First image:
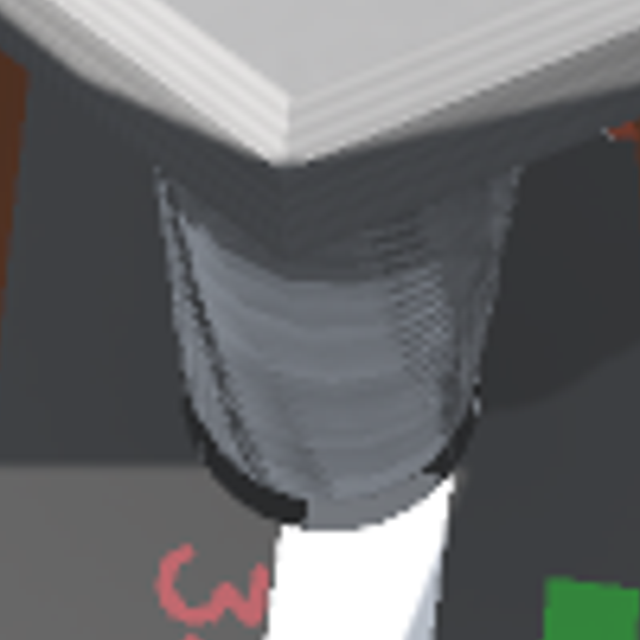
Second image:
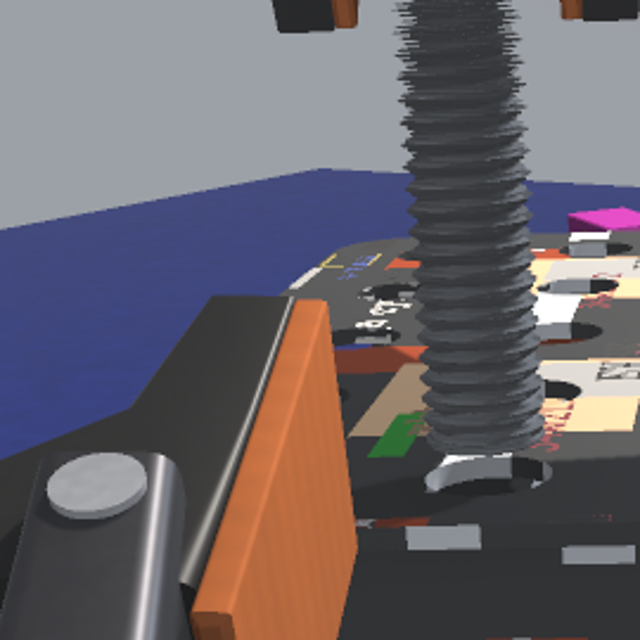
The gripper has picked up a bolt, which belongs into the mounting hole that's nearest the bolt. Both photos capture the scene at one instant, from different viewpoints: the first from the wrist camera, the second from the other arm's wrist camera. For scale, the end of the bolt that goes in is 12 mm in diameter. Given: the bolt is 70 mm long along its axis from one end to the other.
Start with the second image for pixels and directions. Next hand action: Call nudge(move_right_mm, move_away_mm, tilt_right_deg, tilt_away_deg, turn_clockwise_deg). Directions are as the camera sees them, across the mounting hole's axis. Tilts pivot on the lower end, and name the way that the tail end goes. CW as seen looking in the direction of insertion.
nudge(0.0, 0.0, 0, 0, 0)
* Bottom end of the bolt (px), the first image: (332, 362)
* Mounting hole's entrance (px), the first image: (331, 381)
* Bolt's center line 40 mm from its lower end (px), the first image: (337, 81)
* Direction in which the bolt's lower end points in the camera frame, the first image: [-0.02, 0.34, 0.94]
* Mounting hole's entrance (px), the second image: (489, 475)
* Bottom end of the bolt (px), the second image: (486, 439)
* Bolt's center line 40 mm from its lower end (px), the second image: (456, 17)
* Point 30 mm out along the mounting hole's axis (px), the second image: (466, 169)
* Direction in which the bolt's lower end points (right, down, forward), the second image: [0.03, 0.95, 0.30]
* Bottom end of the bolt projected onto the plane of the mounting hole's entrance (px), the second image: (488, 475)
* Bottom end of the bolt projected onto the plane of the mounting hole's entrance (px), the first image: (331, 381)
